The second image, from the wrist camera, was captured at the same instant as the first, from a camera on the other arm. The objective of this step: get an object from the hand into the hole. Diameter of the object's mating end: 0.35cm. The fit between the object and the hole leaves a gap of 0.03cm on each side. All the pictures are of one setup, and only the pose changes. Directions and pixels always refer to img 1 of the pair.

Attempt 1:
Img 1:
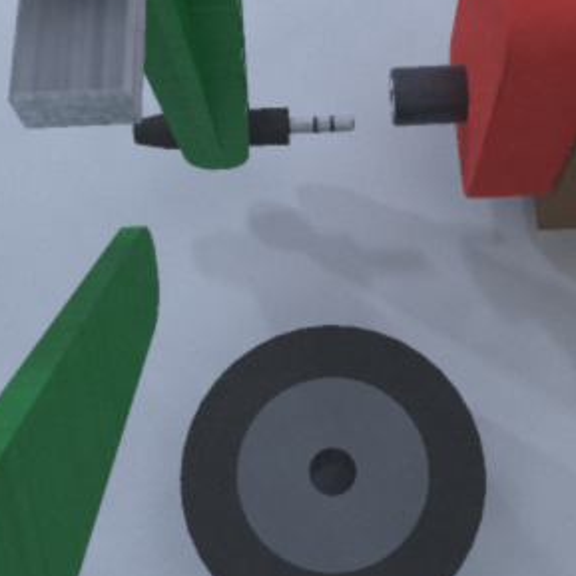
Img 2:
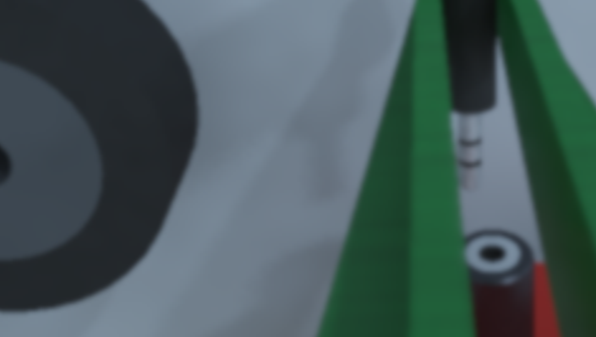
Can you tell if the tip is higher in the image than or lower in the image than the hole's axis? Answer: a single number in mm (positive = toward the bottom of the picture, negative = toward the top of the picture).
5.0
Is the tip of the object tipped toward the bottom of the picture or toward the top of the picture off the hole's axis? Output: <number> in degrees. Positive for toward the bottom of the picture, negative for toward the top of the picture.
0
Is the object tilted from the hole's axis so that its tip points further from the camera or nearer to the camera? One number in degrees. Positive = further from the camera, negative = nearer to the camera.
-3
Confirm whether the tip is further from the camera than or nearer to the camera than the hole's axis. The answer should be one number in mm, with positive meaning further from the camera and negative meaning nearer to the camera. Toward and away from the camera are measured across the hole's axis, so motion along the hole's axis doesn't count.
3.6
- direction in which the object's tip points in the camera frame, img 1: [1.00, -0.04, -0.04]

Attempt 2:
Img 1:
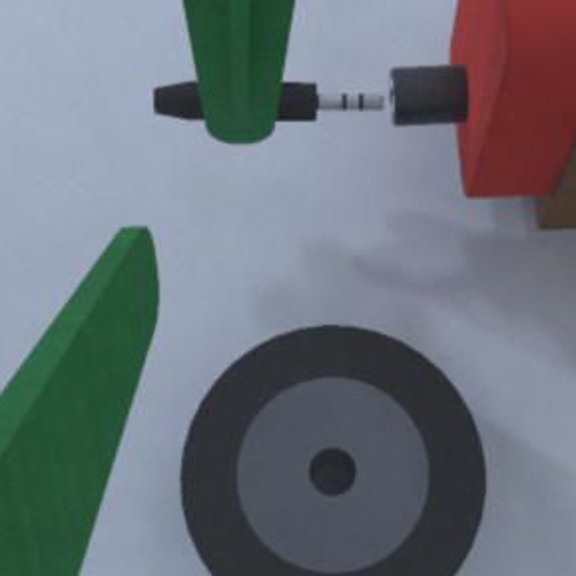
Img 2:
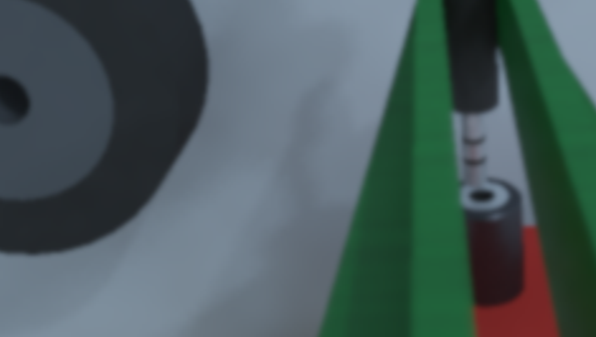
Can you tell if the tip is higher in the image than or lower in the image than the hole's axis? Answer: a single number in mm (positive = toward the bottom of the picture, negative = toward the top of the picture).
1.0
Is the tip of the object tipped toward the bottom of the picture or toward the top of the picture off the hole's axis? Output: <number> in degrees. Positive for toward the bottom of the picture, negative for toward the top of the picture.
3
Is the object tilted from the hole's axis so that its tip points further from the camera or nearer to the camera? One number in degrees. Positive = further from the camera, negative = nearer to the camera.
4
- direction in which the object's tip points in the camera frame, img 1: [1.00, 0.00, 0.08]

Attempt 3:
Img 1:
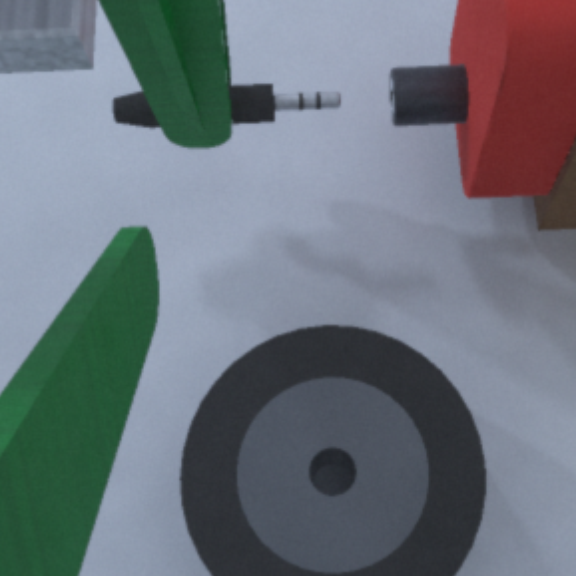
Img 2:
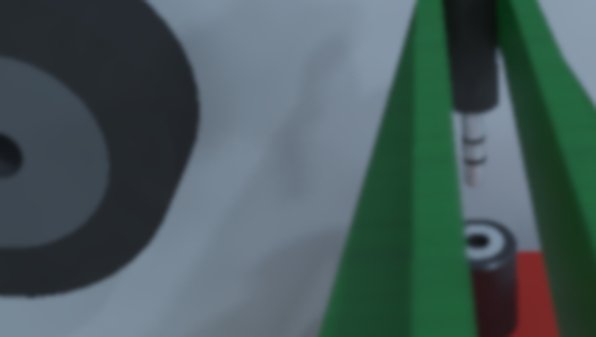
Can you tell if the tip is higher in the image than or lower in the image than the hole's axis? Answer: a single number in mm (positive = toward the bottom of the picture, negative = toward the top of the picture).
0.0
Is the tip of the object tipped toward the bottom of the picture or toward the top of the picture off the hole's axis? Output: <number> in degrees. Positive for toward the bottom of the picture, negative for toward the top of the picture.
0
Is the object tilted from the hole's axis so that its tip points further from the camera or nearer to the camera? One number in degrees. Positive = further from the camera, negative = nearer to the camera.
0
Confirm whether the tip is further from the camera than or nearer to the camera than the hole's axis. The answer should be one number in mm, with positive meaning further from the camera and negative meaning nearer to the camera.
0.0
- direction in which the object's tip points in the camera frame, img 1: [1.00, -0.05, 0.00]

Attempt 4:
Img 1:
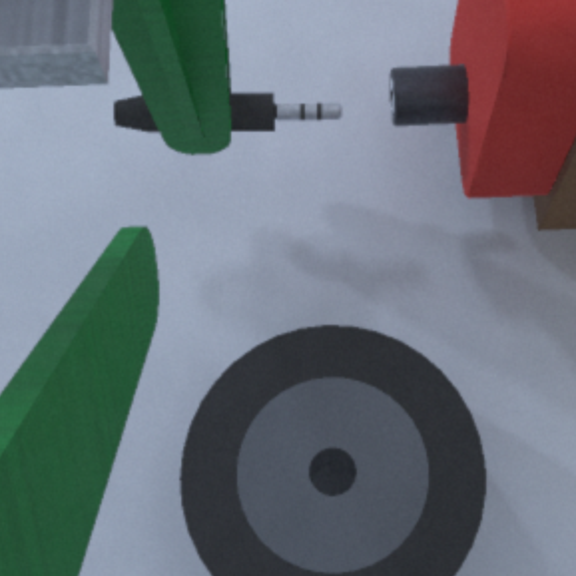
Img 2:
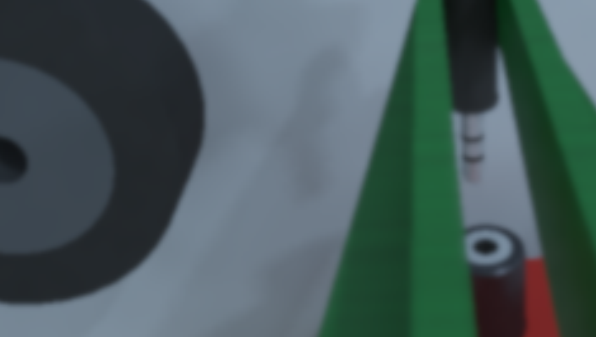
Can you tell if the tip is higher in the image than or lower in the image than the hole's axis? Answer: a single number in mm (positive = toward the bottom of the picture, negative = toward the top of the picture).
2.4
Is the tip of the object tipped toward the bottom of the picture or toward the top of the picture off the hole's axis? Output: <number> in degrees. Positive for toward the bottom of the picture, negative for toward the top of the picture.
2
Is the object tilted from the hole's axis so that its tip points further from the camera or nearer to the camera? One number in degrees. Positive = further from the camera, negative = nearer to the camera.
3
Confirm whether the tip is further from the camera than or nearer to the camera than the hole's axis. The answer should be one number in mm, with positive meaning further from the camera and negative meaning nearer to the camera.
1.7
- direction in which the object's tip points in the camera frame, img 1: [1.00, -0.02, 0.06]

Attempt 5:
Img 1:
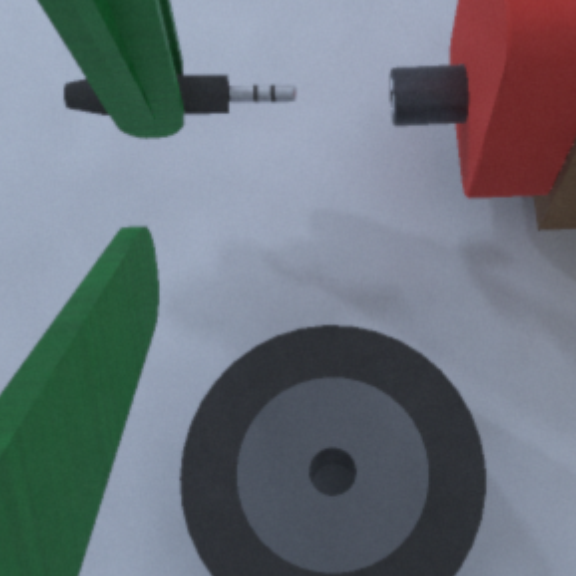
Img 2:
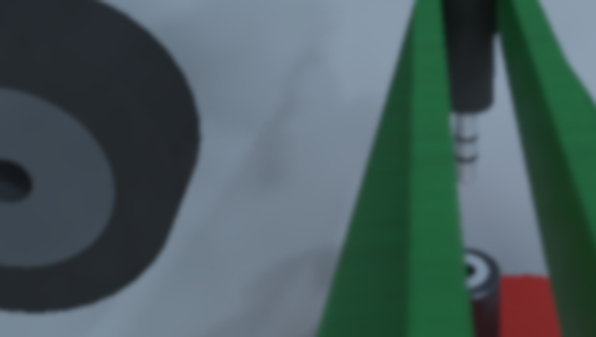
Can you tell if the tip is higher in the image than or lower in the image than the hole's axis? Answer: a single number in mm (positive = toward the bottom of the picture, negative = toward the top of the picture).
-1.7
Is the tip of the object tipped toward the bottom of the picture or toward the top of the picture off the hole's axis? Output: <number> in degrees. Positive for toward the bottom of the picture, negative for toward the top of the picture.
2
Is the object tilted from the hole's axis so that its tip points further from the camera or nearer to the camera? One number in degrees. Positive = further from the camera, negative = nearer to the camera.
1
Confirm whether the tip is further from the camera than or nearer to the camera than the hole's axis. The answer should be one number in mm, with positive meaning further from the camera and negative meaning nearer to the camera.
-2.1
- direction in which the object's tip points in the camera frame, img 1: [1.00, -0.01, 0.01]

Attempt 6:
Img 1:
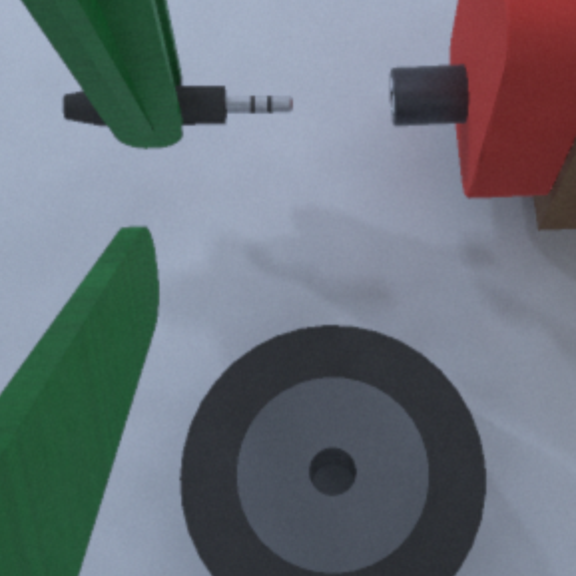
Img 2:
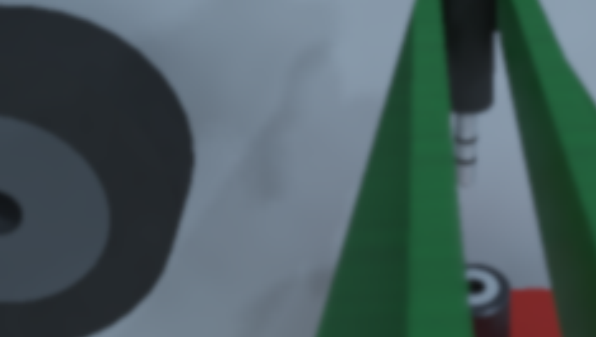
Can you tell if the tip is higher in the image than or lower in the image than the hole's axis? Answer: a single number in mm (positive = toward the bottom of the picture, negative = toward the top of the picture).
0.5
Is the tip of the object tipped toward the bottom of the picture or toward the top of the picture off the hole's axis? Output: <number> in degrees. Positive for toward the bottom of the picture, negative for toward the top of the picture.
2
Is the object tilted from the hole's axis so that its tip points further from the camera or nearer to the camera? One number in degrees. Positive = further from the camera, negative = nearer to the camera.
0
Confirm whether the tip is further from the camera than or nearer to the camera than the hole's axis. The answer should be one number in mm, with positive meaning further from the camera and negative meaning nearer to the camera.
-1.4
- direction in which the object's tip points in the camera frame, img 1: [1.00, -0.01, 0.00]
